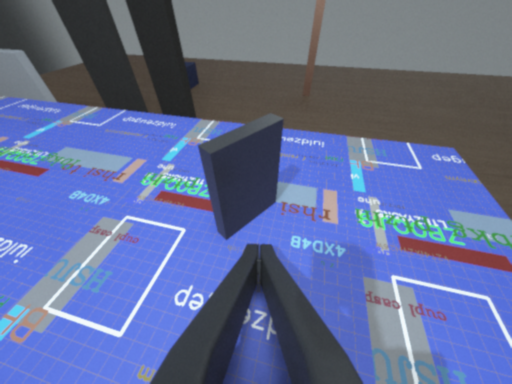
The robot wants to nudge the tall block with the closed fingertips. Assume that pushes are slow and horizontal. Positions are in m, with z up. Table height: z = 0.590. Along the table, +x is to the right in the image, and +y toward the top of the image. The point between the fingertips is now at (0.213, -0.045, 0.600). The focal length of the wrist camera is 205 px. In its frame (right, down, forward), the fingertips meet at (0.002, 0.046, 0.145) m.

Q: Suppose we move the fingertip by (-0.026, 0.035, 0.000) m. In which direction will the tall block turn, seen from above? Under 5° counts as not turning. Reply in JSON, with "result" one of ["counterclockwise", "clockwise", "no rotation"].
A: {"result": "clockwise"}
